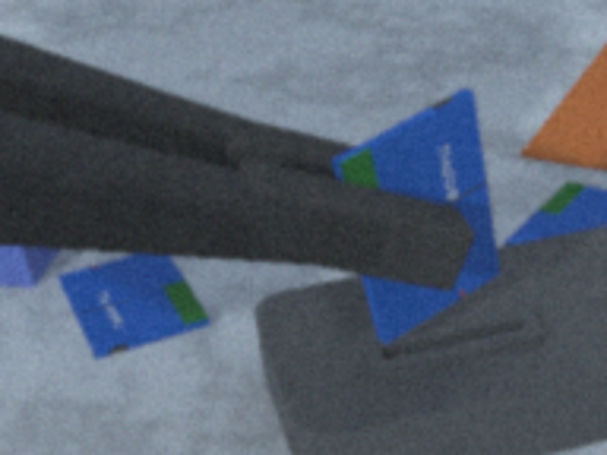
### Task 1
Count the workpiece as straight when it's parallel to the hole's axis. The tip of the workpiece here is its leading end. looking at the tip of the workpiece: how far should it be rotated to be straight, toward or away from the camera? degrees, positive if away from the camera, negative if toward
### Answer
-3°
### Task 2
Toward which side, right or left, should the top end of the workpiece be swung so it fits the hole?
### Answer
right
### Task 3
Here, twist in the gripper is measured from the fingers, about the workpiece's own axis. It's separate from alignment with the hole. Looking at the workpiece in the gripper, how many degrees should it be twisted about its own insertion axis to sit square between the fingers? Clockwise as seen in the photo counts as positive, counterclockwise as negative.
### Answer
19°
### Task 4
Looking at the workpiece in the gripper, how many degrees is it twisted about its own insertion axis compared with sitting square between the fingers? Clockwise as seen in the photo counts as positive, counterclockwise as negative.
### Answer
-19°
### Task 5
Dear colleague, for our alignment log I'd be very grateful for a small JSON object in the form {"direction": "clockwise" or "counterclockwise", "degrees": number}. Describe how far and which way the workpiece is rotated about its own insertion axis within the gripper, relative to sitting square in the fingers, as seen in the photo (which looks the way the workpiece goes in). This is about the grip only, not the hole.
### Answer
{"direction": "counterclockwise", "degrees": 19}
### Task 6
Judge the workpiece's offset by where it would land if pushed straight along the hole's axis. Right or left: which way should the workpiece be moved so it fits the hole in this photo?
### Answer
right
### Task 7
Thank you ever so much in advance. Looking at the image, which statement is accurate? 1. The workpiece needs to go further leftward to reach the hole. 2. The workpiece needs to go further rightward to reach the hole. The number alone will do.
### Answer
2
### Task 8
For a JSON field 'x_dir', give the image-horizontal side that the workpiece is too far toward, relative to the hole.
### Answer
left
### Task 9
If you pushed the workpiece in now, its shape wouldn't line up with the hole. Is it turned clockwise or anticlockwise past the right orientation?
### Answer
It's turned anticlockwise past it.
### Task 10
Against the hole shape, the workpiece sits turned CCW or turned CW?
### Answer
CCW
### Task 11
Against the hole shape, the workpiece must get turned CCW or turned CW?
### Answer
CW
